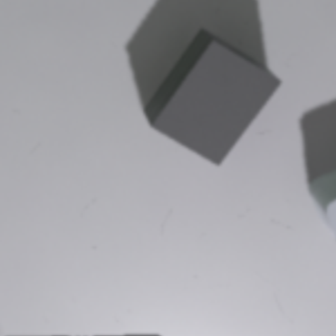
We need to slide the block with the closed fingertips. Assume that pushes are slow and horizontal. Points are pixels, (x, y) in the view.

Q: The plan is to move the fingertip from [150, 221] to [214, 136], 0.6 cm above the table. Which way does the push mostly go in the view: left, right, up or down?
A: up

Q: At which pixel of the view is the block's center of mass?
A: [210, 96]

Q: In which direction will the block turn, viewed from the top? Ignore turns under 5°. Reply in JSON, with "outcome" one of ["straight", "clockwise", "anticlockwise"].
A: {"outcome": "anticlockwise"}
